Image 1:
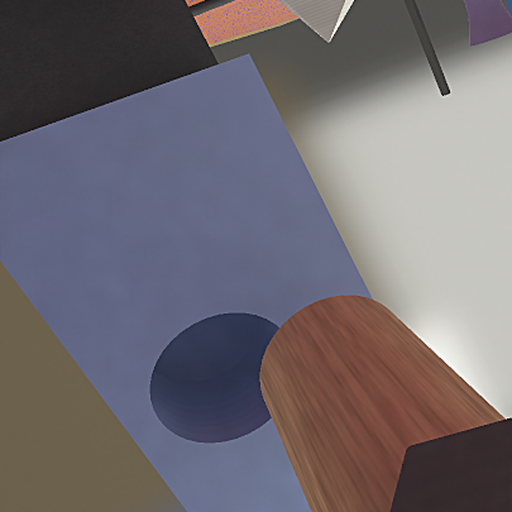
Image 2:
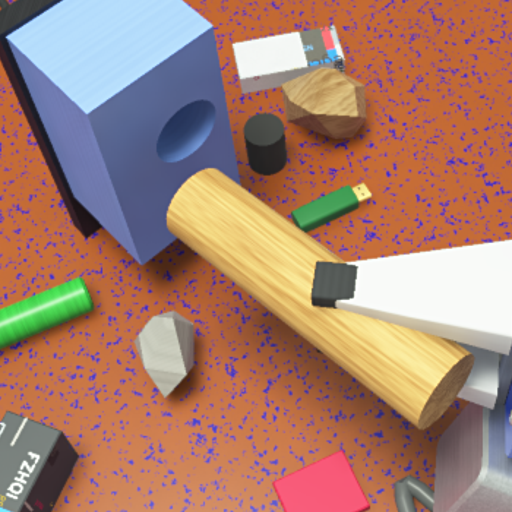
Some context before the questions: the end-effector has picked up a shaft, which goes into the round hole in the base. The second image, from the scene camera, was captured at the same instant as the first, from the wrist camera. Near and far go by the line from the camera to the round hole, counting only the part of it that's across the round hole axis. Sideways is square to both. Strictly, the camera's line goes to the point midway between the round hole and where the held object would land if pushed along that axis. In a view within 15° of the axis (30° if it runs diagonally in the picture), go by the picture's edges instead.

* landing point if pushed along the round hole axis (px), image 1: (299, 328)
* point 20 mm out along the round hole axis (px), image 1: (248, 413)
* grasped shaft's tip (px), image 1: (337, 364)
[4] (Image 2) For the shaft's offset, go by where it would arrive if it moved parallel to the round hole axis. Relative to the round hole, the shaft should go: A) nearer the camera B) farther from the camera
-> B
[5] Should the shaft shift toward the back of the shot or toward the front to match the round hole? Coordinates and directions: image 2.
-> Toward the back
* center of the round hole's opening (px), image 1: (227, 377)
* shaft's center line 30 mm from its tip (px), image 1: (395, 445)
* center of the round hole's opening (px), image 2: (186, 131)
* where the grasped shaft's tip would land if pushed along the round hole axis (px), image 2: (151, 159)
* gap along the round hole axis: 0.025 m
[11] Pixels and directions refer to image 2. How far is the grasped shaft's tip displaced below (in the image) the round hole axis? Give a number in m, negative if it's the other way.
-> 0.016
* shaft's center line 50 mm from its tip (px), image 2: (299, 280)
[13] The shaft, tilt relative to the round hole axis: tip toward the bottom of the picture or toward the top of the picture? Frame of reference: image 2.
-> down
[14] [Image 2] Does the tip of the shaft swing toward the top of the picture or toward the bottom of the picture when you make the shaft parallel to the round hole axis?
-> up
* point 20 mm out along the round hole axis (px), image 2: (222, 163)
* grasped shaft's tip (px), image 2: (195, 202)
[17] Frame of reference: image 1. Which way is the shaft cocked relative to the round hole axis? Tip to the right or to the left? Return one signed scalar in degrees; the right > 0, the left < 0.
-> 3
